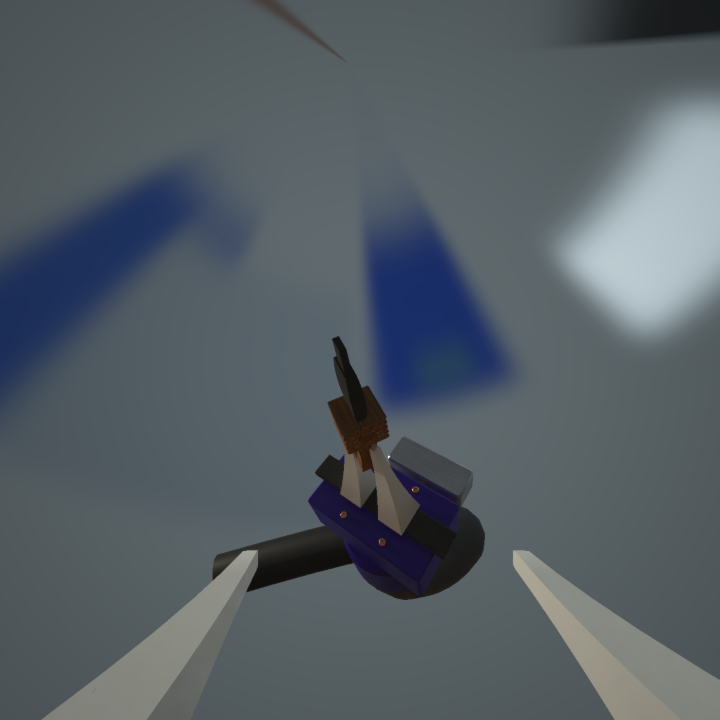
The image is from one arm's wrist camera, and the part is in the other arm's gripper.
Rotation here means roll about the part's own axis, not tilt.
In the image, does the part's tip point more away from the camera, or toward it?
Toward

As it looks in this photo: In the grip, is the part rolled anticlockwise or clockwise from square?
Clockwise

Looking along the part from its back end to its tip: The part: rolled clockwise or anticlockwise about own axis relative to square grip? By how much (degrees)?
31° anticlockwise
